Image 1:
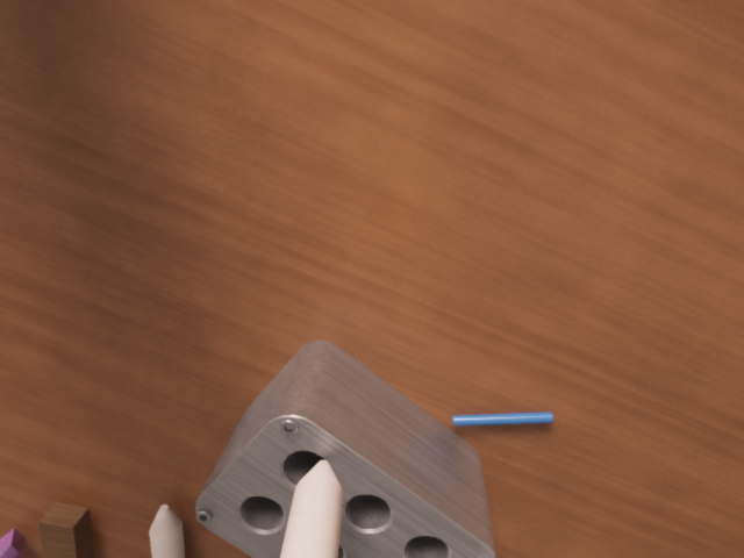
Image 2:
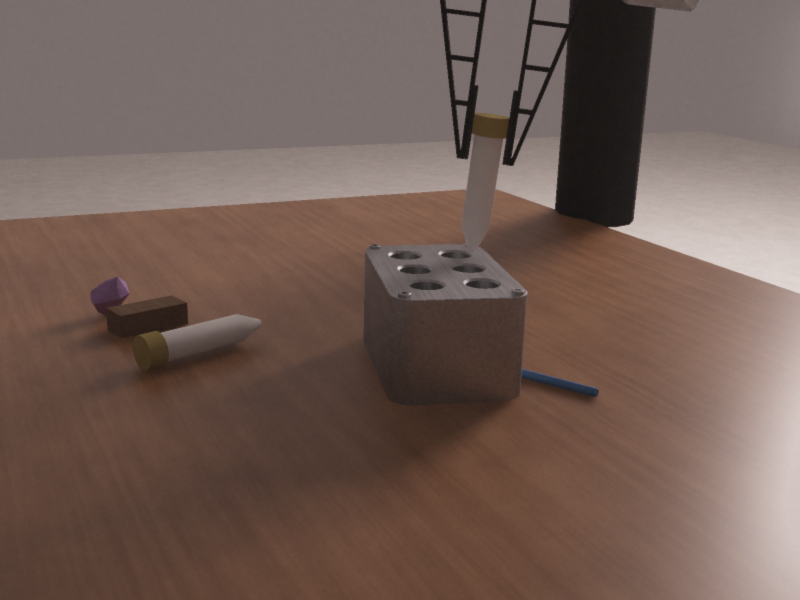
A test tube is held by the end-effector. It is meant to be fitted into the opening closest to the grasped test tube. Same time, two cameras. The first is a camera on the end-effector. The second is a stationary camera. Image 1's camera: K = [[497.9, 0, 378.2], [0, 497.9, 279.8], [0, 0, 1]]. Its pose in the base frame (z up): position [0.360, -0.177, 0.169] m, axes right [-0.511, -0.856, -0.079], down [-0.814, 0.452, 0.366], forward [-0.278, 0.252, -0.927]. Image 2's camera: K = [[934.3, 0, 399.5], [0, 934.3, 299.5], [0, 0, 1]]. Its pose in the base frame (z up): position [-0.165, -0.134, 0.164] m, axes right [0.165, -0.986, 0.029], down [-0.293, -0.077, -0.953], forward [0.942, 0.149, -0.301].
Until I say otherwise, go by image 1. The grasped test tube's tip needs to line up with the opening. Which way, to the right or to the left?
left
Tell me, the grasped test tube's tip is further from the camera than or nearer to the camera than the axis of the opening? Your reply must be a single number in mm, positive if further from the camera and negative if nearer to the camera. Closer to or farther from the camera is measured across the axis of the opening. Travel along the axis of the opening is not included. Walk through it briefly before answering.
Image 1: tip at (323, 464), opening at (305, 472)
Image 2: tip at (471, 251), opening at (455, 254)
Let g be the gap along the axis, d the offset away from image 1's camera, and s the offset to the right in image 1
s ≈ 4.8 mm
In image 1 it looks -3.4 mm out along the axis: 0.7 g + 0.72 d - 0.01 s = -3.4
In image 2 it looks 1.6 mm out along the axis: 0.97 g - 0.16 d - 0.2 s = 1.6
Solving: g = 1.6 mm, d = -6.2 mm
Final answer: -6.2
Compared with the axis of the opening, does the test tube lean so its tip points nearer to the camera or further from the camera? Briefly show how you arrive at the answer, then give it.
Tip at (323, 464)
30 mm back along its center line: (311, 545)
If it were straight, that would be at (301, 549)
The difference has a component of 5.7 px nearer to the camera
At about 2.88 px/mm, that's 5.7 / 2.88 = 2.0 mm
Its tail end leans asin(2.0 / 30) = 4° that way, so its tip points further from the camera
Final answer: further
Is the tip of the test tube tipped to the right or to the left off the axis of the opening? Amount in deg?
4° left
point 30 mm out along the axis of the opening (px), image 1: (280, 556)
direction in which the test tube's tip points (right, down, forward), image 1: [0.00, -0.32, 0.95]
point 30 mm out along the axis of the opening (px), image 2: (458, 194)
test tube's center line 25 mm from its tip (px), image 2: (479, 201)
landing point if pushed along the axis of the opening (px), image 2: (471, 254)
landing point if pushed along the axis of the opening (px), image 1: (324, 460)
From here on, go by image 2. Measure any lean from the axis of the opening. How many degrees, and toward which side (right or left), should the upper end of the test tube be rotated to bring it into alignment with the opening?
5° to the left
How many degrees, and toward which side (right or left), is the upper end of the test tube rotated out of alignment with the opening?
5° to the right
